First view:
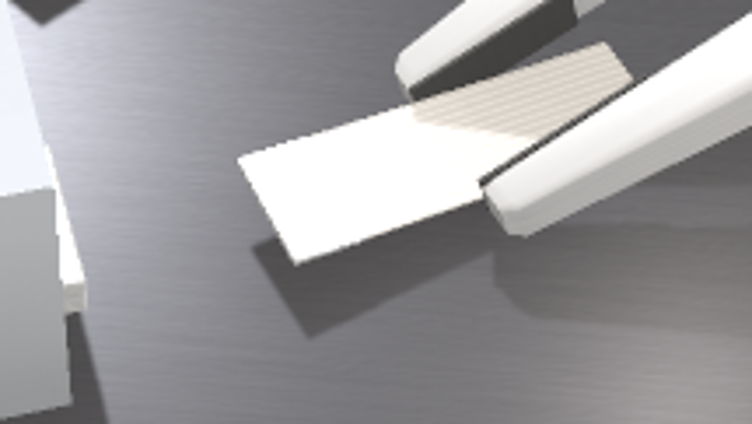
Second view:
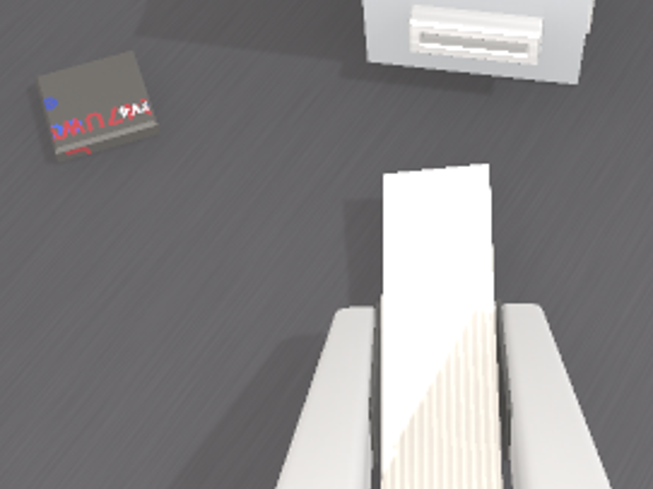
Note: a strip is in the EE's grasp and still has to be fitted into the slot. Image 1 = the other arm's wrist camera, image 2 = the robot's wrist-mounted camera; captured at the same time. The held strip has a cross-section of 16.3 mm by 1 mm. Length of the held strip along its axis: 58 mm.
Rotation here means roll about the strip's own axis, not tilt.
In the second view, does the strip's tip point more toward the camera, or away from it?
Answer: away
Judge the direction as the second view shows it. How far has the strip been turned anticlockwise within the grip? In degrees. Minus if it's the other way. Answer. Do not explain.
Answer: 6
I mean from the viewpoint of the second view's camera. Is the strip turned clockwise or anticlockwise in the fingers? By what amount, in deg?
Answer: 6 degrees anticlockwise
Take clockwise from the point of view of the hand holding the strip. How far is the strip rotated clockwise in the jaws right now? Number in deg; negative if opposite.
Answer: -6
